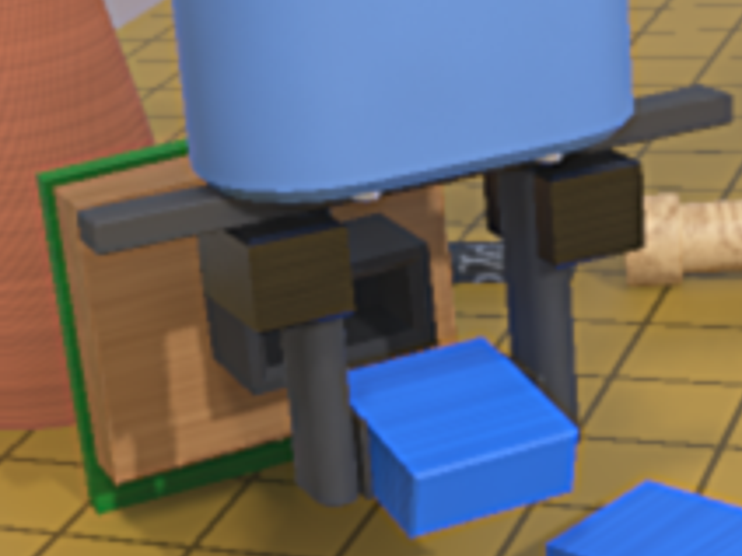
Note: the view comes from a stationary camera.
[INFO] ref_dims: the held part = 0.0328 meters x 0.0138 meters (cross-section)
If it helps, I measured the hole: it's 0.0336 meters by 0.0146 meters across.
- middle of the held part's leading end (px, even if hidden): (403, 385)
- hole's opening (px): (341, 319)
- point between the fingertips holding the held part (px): (439, 463)
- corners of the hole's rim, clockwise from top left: (262, 306), (411, 268), (418, 332), (271, 371)
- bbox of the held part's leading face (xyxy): [327, 338, 478, 432]
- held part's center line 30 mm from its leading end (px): (483, 471)
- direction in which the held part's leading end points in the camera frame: [-0.38, -0.48, 0.80]
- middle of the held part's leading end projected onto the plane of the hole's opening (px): (310, 312)
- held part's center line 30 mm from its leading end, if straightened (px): (476, 442)
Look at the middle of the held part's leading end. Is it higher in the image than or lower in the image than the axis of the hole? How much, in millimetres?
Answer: higher, 2.3 mm
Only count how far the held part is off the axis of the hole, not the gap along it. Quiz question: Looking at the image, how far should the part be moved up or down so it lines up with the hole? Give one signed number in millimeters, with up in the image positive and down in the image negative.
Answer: -2.3 mm
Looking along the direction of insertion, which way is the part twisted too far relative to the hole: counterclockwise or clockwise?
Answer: clockwise
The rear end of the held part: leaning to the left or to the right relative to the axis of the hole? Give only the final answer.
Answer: right
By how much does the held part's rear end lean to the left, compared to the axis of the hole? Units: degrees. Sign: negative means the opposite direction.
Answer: -4
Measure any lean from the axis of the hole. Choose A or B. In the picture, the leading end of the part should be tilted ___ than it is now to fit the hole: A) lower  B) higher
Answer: A
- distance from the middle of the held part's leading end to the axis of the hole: 7.4 mm
